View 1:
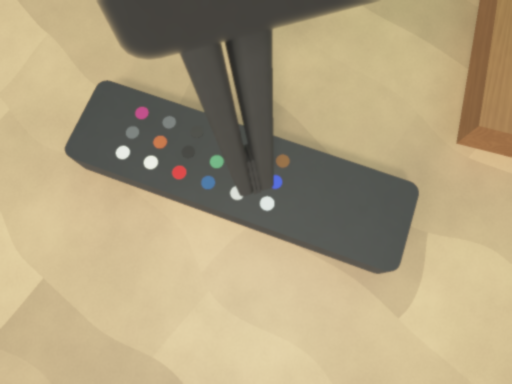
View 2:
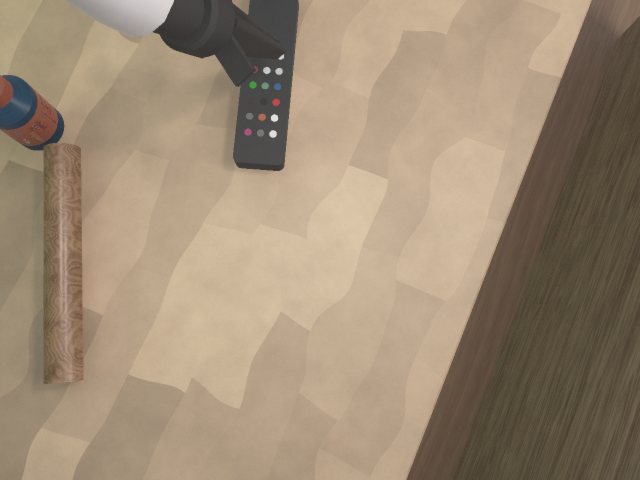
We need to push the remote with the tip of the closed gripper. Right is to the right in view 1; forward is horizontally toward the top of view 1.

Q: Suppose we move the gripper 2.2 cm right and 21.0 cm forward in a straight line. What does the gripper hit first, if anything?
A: The bottle
